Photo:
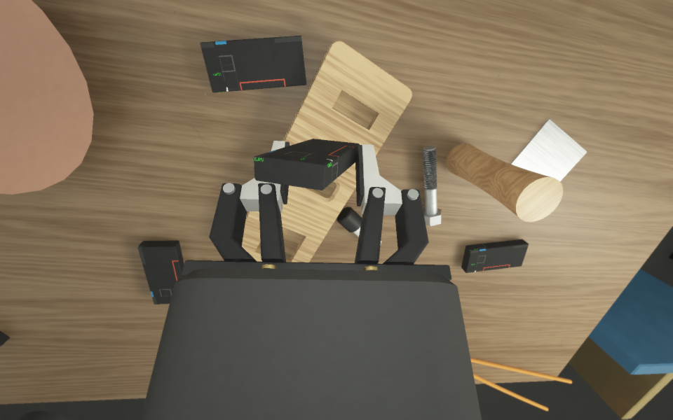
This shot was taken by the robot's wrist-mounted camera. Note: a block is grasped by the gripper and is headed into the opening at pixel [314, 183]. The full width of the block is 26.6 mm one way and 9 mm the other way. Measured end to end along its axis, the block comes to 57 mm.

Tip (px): [334, 149]
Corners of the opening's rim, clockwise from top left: [299, 165], [338, 185], [329, 200], [290, 182]
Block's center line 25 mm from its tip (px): [319, 157]
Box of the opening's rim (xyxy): [290, 165, 338, 200]
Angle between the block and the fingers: 45.8°
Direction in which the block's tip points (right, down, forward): [0.28, -0.34, 0.90]
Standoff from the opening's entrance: 37.0 mm
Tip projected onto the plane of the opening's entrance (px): [327, 135]
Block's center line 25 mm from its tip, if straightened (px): [341, 163]
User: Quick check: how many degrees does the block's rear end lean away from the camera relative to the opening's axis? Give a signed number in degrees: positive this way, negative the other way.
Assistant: -12.2
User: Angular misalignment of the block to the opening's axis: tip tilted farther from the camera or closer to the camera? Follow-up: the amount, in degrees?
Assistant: 12.2° farther
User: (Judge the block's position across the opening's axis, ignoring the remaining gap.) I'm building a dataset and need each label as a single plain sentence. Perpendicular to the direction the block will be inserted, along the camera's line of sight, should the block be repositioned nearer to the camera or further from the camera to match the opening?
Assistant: It should be repositioned further from the camera.
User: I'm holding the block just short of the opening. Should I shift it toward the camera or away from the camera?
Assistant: I should shift it away from the camera.
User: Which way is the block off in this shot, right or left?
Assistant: It's off to the right.
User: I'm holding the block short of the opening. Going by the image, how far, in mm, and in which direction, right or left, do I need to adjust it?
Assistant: 17.4 mm, left
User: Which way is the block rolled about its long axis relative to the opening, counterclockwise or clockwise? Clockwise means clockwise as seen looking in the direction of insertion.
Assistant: Counterclockwise
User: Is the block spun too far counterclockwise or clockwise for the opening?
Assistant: Counterclockwise
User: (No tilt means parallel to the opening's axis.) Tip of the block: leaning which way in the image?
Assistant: Right
